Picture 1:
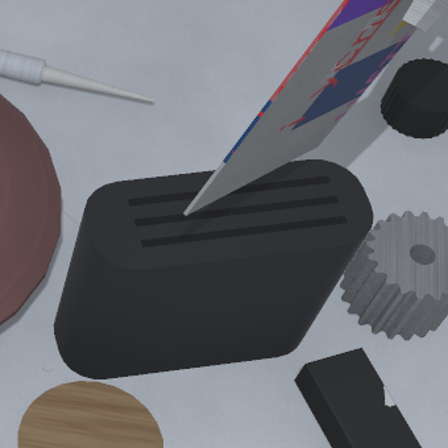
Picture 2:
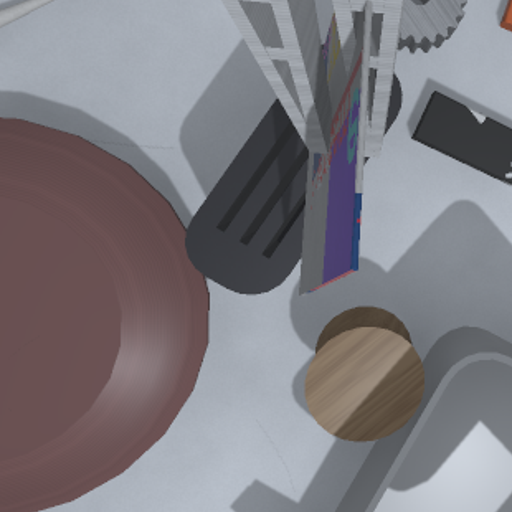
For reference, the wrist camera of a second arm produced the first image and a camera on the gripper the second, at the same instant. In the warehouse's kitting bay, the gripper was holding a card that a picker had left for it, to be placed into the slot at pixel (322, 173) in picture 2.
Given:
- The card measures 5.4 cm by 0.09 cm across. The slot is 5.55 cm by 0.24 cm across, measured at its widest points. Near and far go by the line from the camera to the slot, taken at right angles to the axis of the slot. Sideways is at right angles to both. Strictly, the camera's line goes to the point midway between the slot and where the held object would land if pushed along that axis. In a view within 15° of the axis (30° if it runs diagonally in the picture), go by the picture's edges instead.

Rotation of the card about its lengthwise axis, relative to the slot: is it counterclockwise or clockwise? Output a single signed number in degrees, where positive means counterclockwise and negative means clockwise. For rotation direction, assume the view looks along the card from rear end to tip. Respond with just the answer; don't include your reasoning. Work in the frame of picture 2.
+29
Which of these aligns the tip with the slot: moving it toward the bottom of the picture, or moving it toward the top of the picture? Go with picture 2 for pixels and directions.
up
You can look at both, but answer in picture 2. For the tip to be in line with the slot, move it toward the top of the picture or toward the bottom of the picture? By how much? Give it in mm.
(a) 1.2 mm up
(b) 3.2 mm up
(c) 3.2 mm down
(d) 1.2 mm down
b
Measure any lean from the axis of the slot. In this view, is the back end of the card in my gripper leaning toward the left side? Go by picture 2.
No
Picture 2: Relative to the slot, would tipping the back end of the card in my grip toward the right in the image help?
No
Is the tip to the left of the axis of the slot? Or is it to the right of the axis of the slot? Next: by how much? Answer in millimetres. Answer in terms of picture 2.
left, 2.5 mm
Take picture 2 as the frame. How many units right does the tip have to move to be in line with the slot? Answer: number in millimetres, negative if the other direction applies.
+2.5
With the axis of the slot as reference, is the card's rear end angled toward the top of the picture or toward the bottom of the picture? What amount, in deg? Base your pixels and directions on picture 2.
up, 13 degrees
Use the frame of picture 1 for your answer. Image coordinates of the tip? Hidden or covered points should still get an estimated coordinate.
[253, 179]
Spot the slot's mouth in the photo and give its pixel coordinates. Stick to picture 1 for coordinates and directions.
[244, 231]
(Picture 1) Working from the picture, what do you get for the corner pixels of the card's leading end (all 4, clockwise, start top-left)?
[186, 211], [312, 146], [314, 148], [189, 214]
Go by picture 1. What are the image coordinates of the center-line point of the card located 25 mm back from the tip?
[314, 102]
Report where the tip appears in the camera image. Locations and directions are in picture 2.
[308, 186]
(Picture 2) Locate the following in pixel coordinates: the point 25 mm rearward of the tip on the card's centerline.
[318, 164]
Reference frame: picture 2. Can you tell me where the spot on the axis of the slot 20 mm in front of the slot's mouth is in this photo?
[318, 173]
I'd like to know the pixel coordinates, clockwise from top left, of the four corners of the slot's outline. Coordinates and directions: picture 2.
[374, 89], [382, 94], [269, 258], [261, 254]
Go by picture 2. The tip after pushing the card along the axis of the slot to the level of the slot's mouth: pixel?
[313, 184]
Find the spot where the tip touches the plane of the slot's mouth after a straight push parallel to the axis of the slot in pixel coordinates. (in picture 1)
[229, 232]
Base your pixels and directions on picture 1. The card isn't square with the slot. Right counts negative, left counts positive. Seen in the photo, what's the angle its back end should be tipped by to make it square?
13°
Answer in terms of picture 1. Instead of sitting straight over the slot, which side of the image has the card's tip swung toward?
Left
